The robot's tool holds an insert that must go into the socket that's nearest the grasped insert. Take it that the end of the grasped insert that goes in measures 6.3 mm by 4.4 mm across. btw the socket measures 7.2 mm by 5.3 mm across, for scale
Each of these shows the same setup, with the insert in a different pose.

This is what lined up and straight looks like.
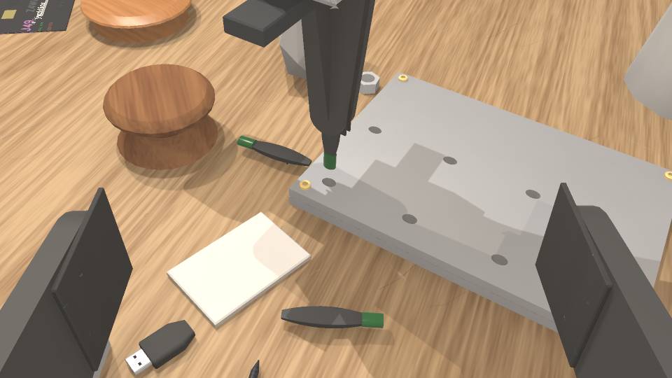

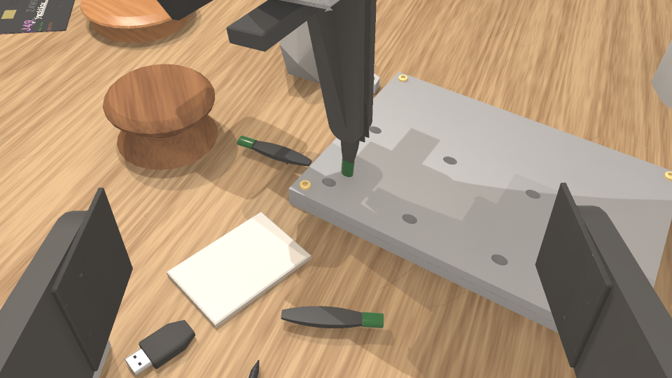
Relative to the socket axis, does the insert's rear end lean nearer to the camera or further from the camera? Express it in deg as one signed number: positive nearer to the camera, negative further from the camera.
-2
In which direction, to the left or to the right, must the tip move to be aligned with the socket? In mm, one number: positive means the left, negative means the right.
8.4
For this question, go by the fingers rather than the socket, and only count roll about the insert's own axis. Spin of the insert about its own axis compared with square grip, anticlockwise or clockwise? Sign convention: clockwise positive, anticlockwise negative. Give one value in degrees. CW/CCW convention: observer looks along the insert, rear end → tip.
0
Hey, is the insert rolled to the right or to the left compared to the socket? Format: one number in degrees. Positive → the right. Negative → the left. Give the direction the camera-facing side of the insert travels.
-1

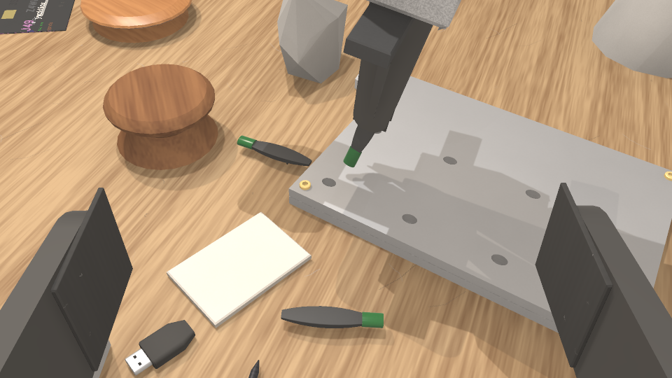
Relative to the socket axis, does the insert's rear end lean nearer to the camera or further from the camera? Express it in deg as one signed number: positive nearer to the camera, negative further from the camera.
-13
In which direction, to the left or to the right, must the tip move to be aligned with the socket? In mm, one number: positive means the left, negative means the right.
8.8
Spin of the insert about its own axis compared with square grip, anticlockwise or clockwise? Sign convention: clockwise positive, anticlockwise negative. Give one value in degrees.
12
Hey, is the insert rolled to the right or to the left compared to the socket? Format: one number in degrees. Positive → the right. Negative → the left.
1

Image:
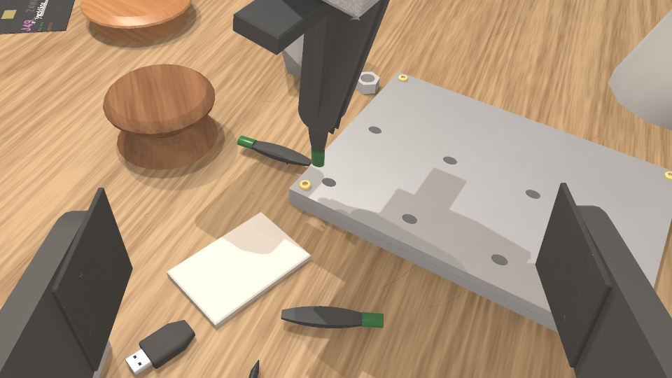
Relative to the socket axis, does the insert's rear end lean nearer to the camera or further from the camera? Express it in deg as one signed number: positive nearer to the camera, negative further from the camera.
0
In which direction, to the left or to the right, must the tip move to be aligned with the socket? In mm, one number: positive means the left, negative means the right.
-5.4
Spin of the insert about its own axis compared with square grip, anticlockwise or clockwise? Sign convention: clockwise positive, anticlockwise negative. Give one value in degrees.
-5
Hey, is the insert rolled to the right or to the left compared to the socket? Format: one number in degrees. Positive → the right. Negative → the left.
5

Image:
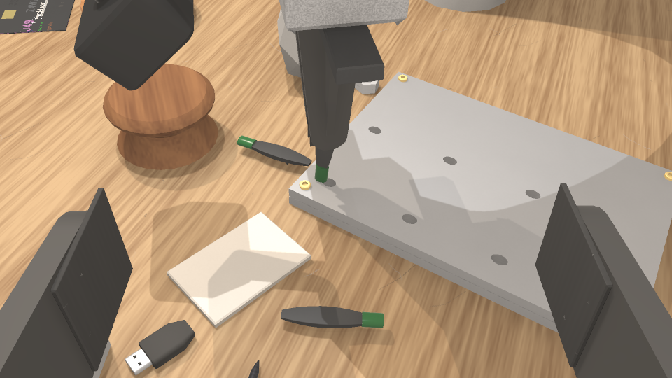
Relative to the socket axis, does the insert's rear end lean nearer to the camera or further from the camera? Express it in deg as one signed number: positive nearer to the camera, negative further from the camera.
-4
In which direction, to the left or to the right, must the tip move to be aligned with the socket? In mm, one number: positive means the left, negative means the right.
-3.9
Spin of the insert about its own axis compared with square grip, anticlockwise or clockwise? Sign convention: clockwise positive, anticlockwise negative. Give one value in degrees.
31
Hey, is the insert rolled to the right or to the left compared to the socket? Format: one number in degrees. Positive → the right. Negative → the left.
11

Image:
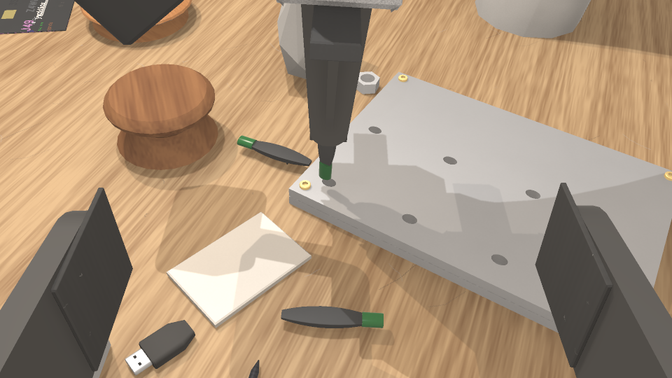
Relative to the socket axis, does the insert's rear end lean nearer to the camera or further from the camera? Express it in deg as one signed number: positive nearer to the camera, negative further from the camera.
-2
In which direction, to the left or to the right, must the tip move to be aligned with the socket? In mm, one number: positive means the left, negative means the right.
-2.0
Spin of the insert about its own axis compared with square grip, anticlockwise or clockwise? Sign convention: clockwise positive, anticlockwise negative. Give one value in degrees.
29
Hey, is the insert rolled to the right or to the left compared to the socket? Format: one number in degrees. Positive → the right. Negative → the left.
0

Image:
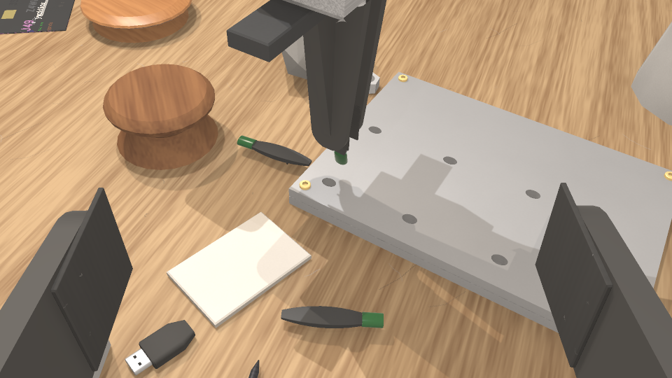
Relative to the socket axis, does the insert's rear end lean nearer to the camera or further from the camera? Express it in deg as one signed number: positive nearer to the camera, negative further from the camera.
20
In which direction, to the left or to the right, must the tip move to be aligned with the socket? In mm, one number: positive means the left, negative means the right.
5.3
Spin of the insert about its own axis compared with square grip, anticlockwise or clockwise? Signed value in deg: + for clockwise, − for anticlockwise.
-1
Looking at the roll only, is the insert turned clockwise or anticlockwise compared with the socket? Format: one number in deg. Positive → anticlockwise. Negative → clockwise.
0

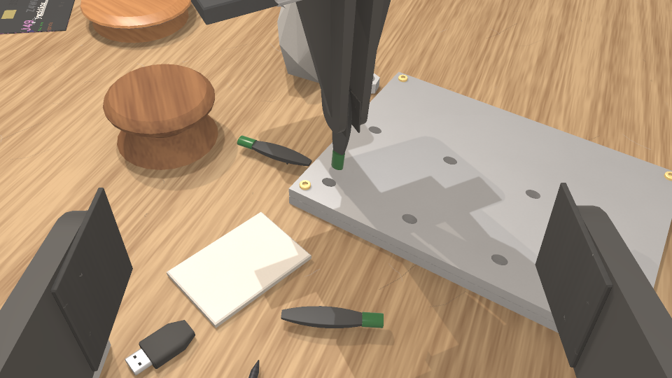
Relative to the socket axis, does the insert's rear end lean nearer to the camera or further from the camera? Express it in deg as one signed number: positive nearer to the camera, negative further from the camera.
-6
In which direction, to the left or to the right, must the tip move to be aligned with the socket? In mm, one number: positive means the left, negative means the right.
3.5
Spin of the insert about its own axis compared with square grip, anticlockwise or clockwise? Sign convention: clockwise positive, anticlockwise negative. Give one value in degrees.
-24
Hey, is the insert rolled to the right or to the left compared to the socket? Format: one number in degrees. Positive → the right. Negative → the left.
-8
